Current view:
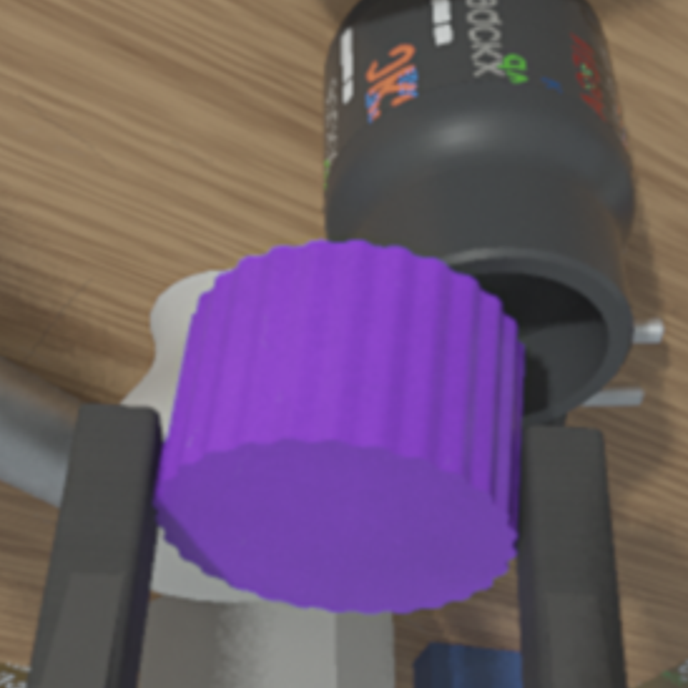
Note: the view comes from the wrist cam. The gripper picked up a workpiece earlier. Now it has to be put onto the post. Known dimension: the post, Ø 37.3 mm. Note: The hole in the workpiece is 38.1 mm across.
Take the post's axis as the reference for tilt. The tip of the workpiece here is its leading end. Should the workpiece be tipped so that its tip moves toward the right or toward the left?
Its tip should move toward the left.

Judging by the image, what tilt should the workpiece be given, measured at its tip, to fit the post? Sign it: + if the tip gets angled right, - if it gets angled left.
-7°

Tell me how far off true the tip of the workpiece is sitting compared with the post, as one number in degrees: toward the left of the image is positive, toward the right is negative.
-7°

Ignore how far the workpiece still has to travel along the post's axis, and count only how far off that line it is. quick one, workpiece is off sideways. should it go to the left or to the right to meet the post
to the right

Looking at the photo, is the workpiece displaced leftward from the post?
Yes

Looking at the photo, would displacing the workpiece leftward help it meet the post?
No

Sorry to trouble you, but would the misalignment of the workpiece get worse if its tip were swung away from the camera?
No

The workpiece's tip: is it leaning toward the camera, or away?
toward

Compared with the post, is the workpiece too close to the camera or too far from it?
Too close

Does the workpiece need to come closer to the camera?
No.
